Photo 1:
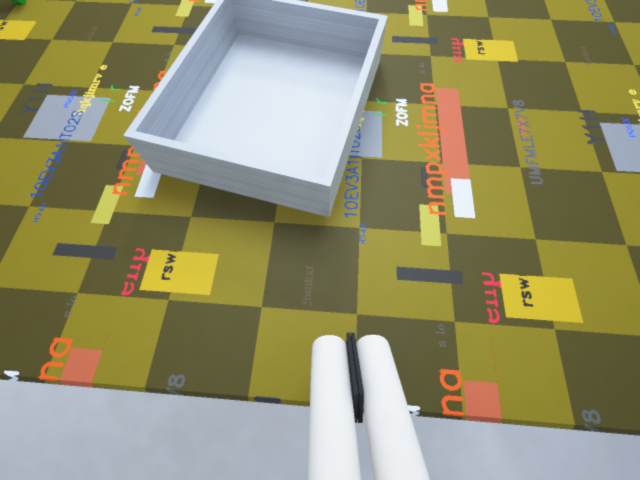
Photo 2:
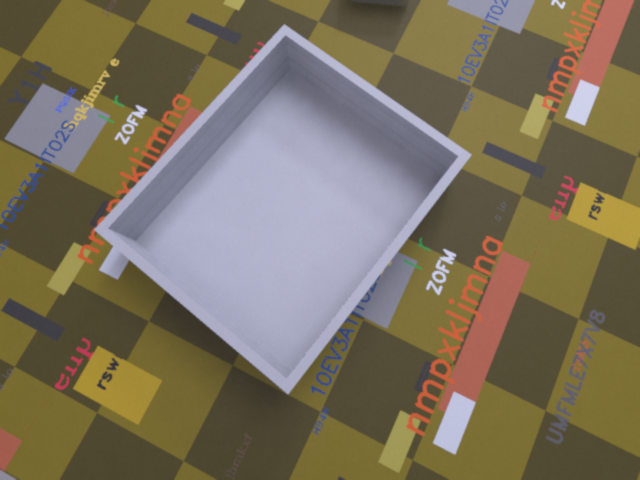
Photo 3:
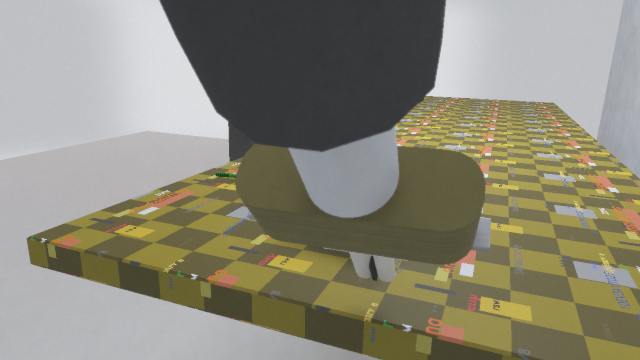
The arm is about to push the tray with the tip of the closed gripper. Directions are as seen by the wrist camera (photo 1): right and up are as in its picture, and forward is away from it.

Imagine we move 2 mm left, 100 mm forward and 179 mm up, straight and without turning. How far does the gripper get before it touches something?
About 63 mm

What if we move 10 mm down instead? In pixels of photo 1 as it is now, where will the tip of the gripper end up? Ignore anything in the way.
(350, 373)

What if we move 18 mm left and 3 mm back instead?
(301, 347)

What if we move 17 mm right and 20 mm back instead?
(410, 365)

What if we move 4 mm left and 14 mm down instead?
(339, 382)

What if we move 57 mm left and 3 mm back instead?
(193, 347)
